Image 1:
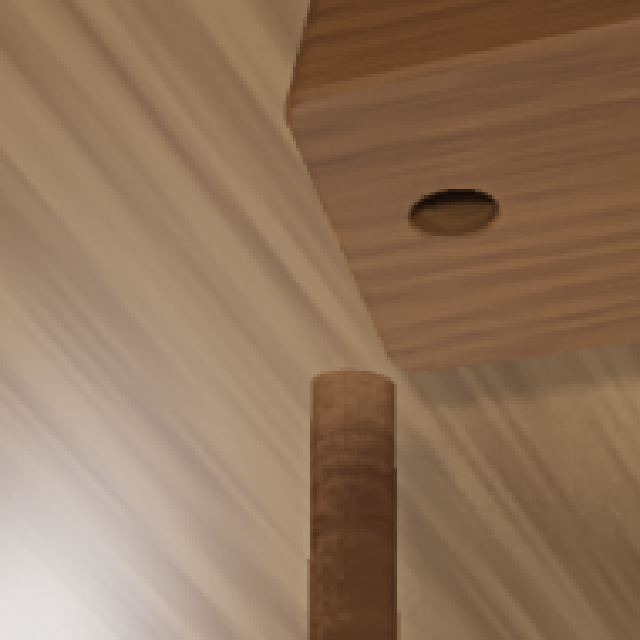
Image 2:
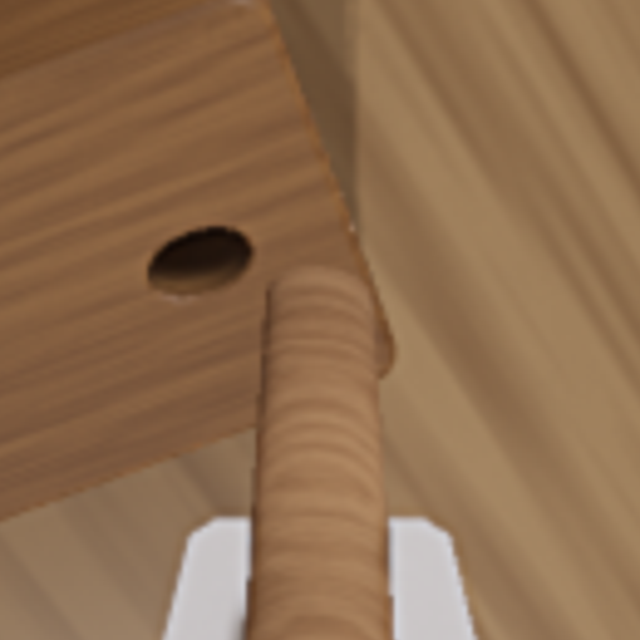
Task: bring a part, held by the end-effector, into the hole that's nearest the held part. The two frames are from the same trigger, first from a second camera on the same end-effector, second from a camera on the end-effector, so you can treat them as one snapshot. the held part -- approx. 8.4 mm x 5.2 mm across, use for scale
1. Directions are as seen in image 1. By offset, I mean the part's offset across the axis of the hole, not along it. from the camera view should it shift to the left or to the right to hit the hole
to the right

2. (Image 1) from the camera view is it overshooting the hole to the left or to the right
to the left

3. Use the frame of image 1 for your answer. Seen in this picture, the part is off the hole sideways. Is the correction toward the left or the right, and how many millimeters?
Toward the right, 7 mm

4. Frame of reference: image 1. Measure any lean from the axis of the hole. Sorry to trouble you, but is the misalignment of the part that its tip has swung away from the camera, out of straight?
No

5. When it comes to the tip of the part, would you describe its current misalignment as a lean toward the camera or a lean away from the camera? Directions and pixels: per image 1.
Toward

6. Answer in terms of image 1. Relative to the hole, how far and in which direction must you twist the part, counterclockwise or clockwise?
Twist it 27° counterclockwise.

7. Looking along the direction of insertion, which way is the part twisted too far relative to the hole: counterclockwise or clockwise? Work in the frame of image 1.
clockwise

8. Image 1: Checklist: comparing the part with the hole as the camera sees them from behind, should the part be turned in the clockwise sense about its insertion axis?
No

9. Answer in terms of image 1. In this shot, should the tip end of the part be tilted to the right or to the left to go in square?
It should be tilted to the right.

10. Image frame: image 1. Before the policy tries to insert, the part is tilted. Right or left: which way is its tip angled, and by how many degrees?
Left, 8 degrees

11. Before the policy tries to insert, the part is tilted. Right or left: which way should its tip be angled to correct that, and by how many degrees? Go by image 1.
Right, 8 degrees

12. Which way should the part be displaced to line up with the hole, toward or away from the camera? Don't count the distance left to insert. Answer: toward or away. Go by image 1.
toward

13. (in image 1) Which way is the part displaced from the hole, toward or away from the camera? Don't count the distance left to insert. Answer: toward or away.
away
